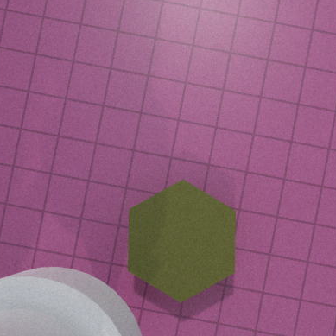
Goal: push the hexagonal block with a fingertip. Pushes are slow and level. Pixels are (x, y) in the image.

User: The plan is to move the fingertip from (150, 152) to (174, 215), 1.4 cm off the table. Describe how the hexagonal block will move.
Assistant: It slides along with almost no turn.
